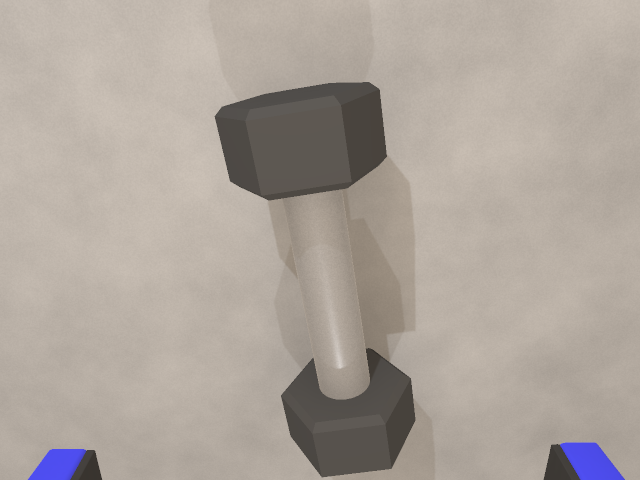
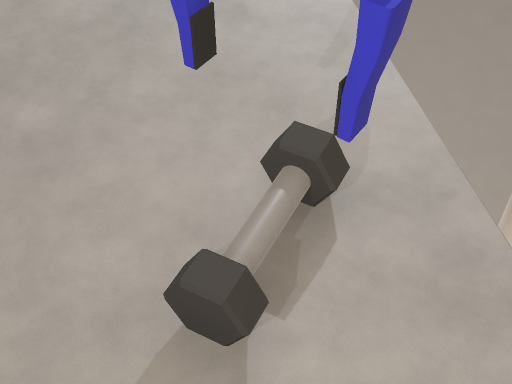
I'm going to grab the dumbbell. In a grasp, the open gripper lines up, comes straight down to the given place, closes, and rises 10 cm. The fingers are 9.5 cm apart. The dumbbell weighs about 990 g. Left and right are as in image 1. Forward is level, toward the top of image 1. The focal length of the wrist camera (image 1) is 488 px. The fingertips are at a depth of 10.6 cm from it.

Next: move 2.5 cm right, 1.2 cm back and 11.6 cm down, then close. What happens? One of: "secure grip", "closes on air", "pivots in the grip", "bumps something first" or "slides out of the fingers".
secure grip

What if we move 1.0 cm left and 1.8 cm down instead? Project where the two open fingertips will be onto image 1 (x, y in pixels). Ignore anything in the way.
[95, 421] and [473, 416]

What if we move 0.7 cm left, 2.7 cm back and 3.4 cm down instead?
[141, 453] and [456, 449]
